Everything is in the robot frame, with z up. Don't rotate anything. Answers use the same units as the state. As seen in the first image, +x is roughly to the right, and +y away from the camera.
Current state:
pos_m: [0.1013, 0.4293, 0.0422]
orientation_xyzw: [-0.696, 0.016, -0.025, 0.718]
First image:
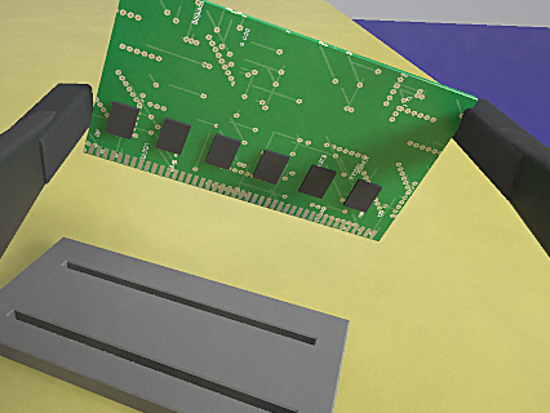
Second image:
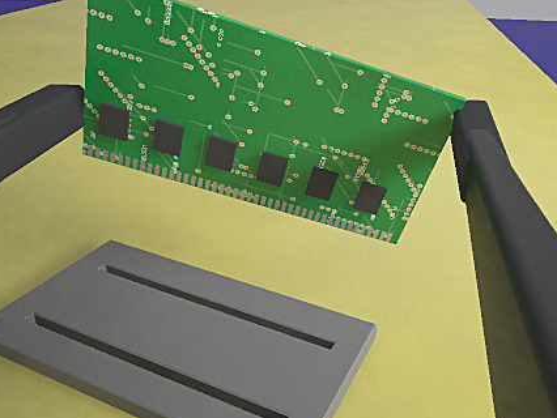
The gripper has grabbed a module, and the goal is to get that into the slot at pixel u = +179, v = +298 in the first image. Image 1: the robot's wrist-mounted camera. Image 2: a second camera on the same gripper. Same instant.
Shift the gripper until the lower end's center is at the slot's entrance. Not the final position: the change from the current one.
[-0.0173, 0.0076, -0.0436]
